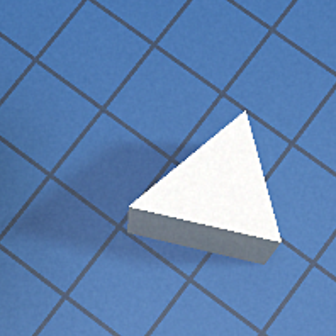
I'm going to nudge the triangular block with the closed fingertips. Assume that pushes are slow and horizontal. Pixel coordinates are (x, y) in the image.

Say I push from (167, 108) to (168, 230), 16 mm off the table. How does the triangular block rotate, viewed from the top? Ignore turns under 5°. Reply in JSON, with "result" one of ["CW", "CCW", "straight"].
{"result": "CCW"}

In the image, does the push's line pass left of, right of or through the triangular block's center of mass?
Left of it

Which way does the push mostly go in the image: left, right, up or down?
down
